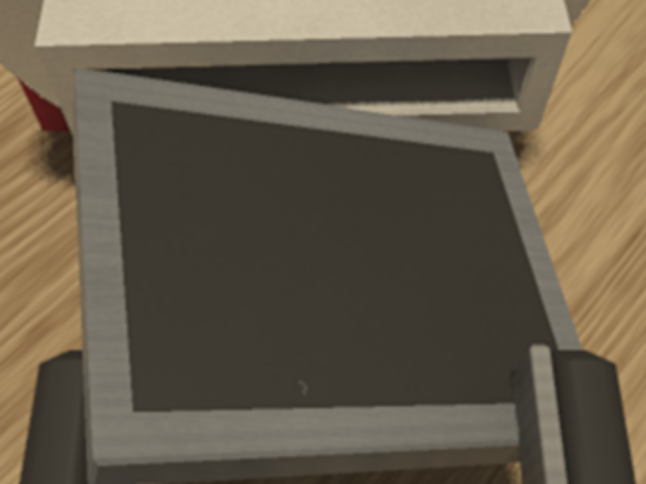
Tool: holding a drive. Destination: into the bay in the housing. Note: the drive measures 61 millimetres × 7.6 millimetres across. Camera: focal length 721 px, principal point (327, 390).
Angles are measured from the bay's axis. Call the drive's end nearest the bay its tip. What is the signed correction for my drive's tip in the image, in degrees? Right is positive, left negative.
8°
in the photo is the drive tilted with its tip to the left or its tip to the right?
left
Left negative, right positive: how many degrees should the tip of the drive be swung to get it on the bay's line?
8°
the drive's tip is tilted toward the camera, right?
yes
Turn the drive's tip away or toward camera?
away
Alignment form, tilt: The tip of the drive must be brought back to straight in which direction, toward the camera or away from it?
The tip must be brought back 2° away from the camera.
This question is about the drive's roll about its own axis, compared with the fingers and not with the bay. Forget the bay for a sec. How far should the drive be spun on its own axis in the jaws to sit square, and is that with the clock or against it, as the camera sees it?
20 degrees against the clock
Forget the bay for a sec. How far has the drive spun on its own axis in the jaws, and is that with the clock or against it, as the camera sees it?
20 degrees with the clock
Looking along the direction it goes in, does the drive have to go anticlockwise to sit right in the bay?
Yes
